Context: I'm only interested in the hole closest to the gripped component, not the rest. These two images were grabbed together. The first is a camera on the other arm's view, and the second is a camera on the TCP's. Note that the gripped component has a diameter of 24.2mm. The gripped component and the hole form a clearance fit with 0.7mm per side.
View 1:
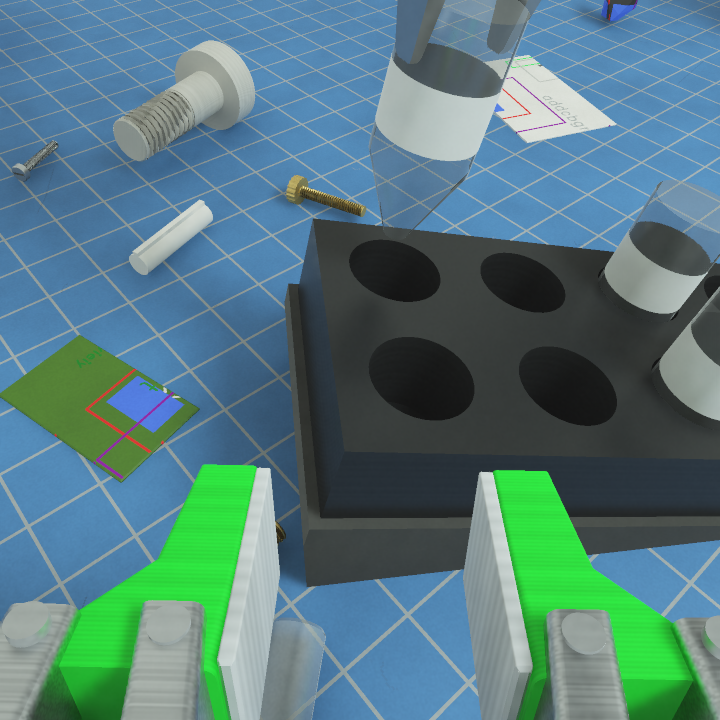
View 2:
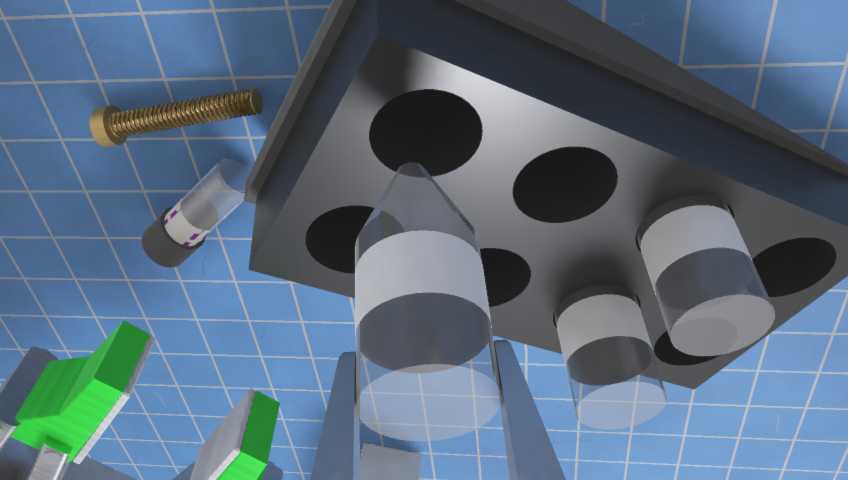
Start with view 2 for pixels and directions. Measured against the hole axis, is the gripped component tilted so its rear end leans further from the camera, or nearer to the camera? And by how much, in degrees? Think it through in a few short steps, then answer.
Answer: If it were straight, the gripped component would be seen about 43° from end-on
It's seen about 43° from end-on
Its rear end leans 43 - 43 = 0°
=> 0°

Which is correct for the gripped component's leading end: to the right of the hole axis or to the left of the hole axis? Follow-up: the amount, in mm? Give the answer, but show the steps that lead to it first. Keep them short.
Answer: Tip at (411, 172), hole at (426, 135)
Gap along the axis ≈ 12.9 mm
Pushed straight in, it lands at (408, 133)
Its miss has a component of 17.6 px to the left
Scale that way ≈ 4.45 px/mm
Offset = 17.6 / 4.45 = 4.0 mm
=> 4.0 mm left

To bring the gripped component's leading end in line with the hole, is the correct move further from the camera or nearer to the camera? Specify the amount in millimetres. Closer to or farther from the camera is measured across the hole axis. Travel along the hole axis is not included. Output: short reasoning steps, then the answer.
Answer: View 2: tip at (411, 172), hole at (426, 135)
View 1: tip at (394, 232), hole at (395, 269)
Let g be the gap along the axis, d the offset away from view 2's camera, and s the offset to the right in view 2
s ≈ -4.0 mm
In view 2 it looks 7.6 mm out along the axis: 0.64 g + 0.76 d + 0.01 s = 7.6
In view 1 it looks 8.8 mm out along the axis: 0.8 g - 0.36 d + 0.48 s = 8.8
Solving: g = 13.0 mm, d = -0.9 mm
=> 0.9 mm further

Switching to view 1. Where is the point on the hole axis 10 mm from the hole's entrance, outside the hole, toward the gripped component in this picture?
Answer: (405, 240)

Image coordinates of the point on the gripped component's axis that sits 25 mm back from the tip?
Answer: (423, 144)

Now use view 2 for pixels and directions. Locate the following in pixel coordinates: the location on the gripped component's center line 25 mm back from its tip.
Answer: (418, 261)

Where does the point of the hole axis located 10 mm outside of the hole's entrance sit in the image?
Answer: (429, 165)

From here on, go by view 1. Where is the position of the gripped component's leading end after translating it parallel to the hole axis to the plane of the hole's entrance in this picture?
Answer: (382, 271)

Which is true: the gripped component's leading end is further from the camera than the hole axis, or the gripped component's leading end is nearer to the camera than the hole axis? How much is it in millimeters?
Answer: 2.6 mm nearer

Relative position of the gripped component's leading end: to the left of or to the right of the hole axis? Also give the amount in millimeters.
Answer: 3.2 mm left

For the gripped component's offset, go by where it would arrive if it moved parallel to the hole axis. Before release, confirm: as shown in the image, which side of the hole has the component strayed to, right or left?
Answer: Left
